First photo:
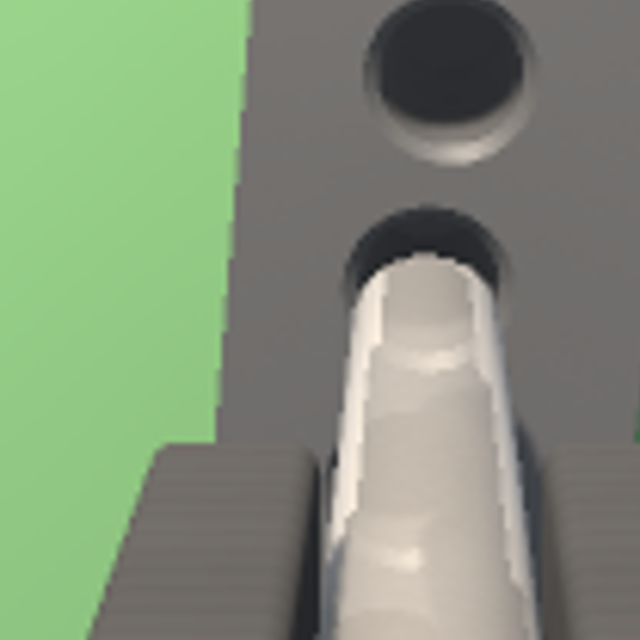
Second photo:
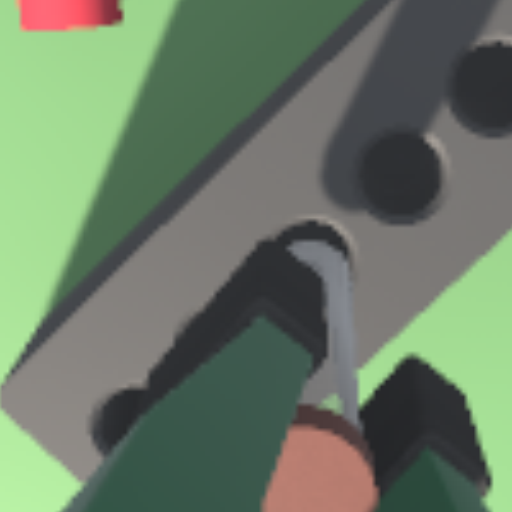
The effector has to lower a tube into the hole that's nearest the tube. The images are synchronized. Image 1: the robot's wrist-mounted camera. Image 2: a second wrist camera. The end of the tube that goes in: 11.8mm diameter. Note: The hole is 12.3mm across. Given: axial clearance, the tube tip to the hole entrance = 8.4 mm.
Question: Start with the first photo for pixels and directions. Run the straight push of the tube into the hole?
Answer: Yes. It's lined up and straight, so push it straight in.
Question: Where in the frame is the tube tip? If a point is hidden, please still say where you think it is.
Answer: (426, 322)
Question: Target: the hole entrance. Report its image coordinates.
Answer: (428, 289)
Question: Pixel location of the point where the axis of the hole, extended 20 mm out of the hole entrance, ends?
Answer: (428, 378)
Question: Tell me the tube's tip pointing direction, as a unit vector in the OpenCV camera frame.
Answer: [-0.01, -0.19, 0.98]
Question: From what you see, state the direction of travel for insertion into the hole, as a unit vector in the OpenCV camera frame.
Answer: [0.00, -0.20, 0.98]
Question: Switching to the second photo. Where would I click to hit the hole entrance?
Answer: (310, 263)
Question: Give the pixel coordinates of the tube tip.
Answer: (310, 279)
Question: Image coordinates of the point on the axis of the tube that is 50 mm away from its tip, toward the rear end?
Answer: (305, 396)
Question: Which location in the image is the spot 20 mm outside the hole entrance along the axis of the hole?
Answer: (310, 299)
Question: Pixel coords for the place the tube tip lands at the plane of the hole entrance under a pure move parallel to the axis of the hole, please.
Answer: (310, 264)
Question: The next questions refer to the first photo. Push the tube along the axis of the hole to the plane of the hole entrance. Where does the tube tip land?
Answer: (426, 288)
